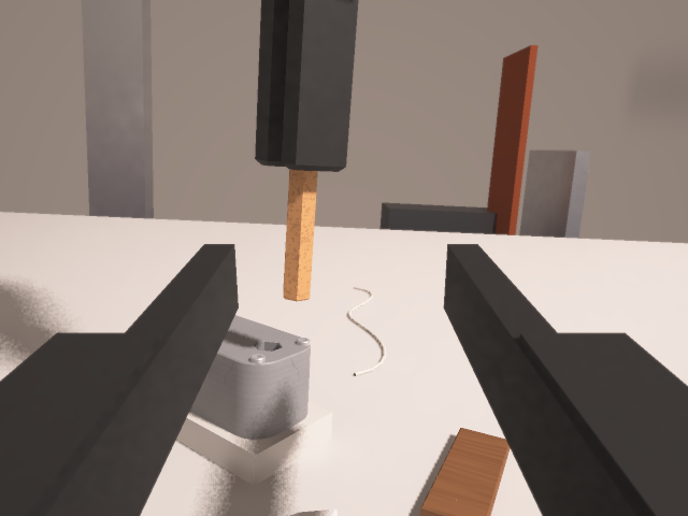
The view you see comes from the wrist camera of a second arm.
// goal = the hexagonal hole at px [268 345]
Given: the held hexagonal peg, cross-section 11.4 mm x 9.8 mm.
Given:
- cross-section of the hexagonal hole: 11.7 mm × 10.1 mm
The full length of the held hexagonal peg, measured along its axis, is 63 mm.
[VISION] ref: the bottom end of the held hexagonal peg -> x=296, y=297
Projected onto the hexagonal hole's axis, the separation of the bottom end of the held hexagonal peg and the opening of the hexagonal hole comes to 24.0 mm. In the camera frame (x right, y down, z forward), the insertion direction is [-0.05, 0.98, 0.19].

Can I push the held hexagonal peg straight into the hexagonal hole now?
No. Twist the held hexagonal peg 16° counterclockwise, as seen from its rear end. Shift the held hexagonal peg 10.2 mm left and 12.6 mm to the far side. Then slide it straight in.
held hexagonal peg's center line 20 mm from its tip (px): x=299, y=245
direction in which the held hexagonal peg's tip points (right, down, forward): [-0.07, 0.98, 0.20]
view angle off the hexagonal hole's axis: 69°
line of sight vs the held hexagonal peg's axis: 74°
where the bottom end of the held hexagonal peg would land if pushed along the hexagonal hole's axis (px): x=293, y=358
